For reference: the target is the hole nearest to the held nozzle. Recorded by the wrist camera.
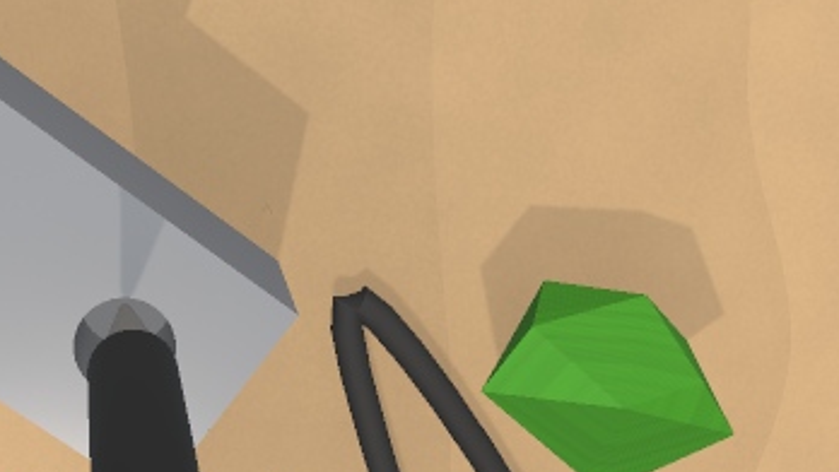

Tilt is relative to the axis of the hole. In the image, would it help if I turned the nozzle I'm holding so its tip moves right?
Yes
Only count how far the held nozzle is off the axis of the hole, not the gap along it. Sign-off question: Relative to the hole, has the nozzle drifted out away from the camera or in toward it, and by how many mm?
In toward the camera, 6.4 mm
